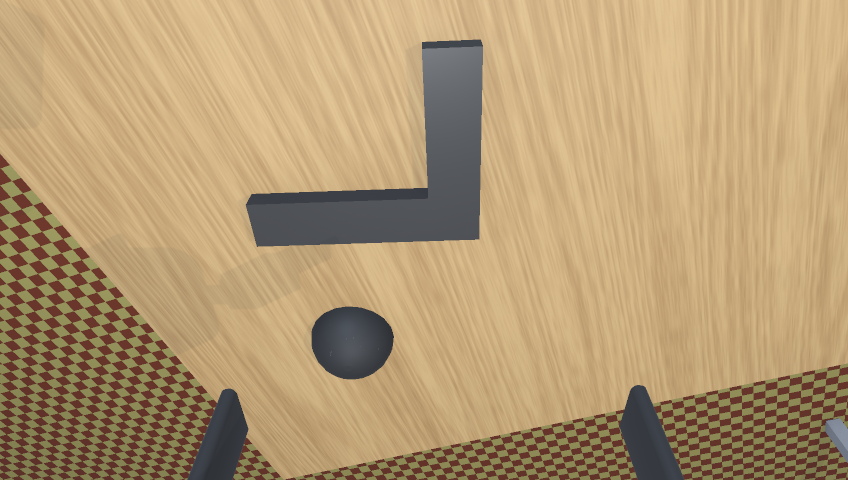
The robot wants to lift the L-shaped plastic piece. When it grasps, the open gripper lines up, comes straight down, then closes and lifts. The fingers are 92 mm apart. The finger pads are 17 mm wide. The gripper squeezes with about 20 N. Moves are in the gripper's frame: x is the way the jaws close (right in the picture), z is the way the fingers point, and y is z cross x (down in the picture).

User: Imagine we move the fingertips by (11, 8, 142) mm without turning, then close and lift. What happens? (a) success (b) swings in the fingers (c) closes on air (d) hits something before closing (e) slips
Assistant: a
